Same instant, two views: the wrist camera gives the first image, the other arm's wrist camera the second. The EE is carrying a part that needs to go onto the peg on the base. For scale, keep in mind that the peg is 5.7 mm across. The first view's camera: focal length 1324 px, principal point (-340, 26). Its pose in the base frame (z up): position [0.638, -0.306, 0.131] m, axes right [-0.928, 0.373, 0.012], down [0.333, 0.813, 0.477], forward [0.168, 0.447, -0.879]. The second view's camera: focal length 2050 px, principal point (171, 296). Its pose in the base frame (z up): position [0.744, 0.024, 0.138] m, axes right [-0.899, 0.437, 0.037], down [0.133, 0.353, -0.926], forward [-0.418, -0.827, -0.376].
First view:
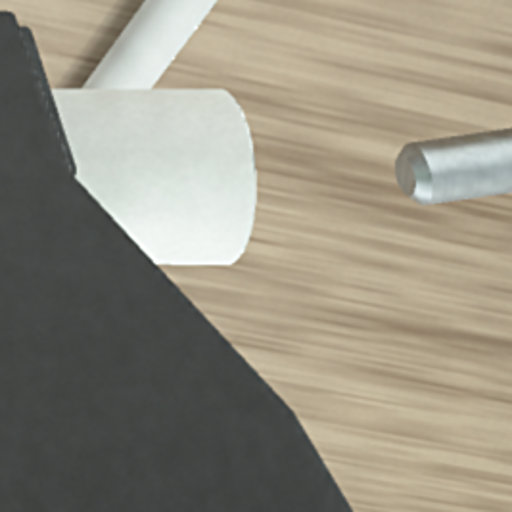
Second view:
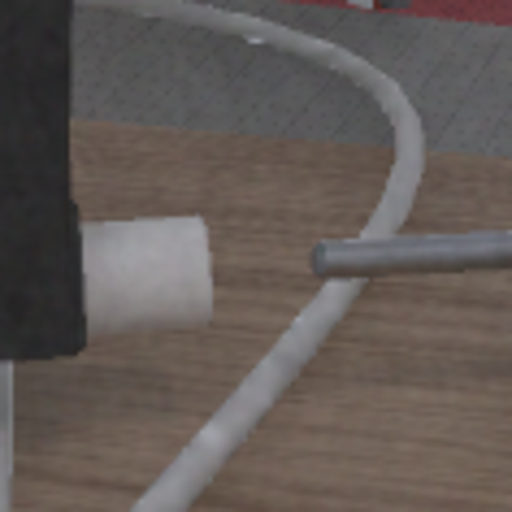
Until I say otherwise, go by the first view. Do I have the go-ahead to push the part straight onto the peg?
No. Swing the part's tail end 9° down in the image, pivoting on its leading end. Shift the part 2.3 mm down in the image. Then guide it straight on.
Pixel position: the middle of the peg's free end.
(405, 175)
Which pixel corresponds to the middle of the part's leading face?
(224, 176)
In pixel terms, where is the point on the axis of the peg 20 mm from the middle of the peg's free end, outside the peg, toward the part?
(183, 207)
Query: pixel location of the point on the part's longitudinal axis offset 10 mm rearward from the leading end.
(114, 175)
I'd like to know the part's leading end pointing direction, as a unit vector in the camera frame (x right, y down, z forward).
[1.00, 0.00, -0.07]
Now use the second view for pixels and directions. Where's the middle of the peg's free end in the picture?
(314, 261)
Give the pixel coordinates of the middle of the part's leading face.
(205, 271)
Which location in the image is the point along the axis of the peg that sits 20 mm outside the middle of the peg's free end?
(180, 268)
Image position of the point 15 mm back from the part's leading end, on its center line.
(102, 278)
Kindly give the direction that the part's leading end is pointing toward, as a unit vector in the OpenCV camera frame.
[0.99, -0.07, 0.08]
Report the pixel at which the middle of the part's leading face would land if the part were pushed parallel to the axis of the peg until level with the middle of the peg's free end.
(309, 265)
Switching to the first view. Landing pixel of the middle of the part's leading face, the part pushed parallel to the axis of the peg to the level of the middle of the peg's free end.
(399, 150)
